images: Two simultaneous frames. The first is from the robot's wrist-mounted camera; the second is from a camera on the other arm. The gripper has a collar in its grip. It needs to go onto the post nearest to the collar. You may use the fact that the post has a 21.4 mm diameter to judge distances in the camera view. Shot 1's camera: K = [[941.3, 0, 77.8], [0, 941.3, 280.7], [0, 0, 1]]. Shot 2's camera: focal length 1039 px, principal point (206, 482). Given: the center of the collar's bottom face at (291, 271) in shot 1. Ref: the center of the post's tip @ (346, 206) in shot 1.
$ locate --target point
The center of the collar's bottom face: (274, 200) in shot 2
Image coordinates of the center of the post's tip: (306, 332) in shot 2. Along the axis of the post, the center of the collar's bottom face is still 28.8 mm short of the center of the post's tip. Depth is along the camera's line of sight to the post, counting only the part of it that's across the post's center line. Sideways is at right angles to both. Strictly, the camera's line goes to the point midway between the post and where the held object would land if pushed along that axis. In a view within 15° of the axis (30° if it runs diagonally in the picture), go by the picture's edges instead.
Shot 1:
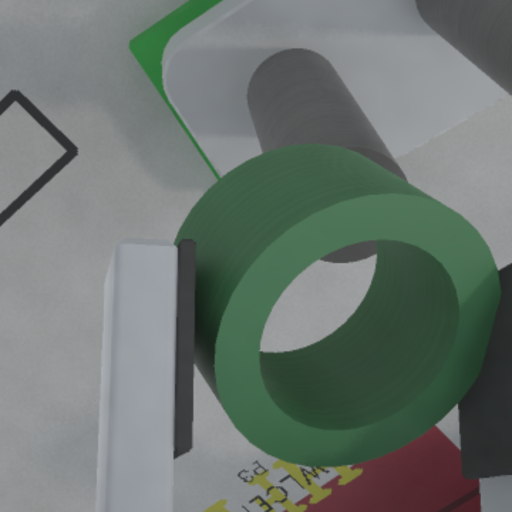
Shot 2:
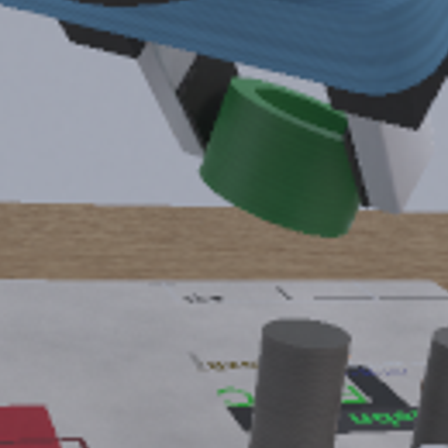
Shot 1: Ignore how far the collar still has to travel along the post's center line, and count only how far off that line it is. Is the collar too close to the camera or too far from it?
Too close

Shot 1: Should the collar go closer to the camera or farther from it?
Farther

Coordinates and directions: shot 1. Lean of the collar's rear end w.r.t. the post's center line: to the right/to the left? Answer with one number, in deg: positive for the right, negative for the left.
15
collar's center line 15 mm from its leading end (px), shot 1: (338, 316)
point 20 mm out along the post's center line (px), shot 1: (370, 258)
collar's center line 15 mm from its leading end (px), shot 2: (299, 138)
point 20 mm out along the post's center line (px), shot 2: (318, 250)
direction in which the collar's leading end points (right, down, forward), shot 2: [-0.34, 0.80, 0.50]
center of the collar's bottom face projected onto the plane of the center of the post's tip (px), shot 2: (260, 318)
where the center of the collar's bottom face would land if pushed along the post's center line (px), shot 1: (268, 194)

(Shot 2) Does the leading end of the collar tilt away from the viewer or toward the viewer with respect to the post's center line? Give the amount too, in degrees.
3° away

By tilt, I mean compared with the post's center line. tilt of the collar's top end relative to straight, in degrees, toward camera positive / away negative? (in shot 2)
+3°
